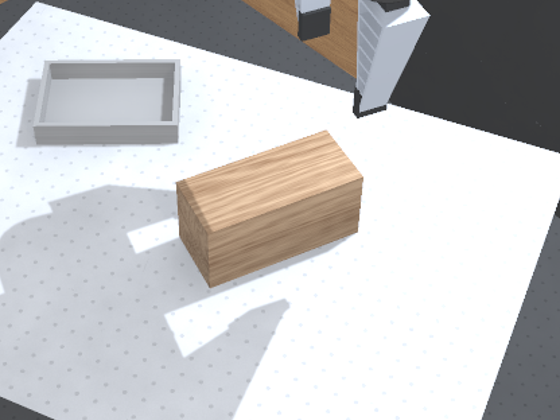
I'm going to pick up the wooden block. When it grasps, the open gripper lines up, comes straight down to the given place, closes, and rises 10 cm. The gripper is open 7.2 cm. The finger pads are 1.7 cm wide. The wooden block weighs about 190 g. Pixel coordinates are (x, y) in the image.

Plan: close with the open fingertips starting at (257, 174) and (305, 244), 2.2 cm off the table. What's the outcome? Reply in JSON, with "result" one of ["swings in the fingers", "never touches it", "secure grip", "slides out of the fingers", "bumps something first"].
{"result": "secure grip"}
